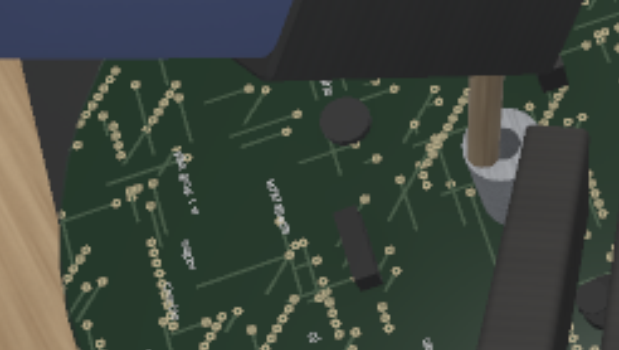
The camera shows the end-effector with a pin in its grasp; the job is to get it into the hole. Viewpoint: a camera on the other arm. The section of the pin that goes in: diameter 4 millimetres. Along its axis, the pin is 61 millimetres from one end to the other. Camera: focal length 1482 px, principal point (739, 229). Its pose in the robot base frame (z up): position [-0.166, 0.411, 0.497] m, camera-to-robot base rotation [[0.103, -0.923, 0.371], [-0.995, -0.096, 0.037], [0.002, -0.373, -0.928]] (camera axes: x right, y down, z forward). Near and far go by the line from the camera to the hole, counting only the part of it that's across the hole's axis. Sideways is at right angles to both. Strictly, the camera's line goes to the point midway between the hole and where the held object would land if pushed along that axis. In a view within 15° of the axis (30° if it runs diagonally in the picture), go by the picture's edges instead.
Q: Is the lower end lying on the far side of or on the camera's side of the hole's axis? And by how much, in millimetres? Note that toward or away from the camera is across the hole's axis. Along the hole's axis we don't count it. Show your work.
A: Lower end at (482, 155), hole at (502, 144)
Gap along the axis ≈ 2.3 mm
Pushed straight in, it lands at (485, 163)
Its miss has a component of 12.9 px towards the camera
Scale that way ≈ 7.06 px/mm
Offset = 12.9 / 7.06 = 1.8 mm
Final answer: 1.8 mm to the camera's side
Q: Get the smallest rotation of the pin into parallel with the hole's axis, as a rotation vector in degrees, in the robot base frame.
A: [-9, -12, 0]
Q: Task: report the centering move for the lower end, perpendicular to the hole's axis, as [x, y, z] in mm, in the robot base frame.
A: [2.9, -1.7, 0.0]
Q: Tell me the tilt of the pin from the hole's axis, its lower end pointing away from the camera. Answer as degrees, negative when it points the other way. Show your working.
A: Lower end at (482, 155)
10 mm back along its center line: (485, 108)
If it were straight, that would be at (469, 120)
The difference has a component of 8.3 px away from the camera
At about 7.43 px/mm, that's 8.3 / 7.43 = 1.1 mm
Its tail end leans asin(1.1 / 10) = 6° that way, so its lower end points towards the camera
Final answer: -6
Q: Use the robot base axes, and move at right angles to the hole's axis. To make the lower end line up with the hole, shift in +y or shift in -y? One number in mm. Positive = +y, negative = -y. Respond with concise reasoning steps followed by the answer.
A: Move right ≈ 2.8 mm, along [0.46, -0.89, 0.00]
Move away from the camera ≈ 1.8 mm, along [0.89, 0.46, 0.00]
y: 2.8 × -0.89 + 1.8 × 0.46 = -1.7 mm
Final answer: -1.7
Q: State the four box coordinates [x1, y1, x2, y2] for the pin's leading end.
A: [466, 143, 498, 168]
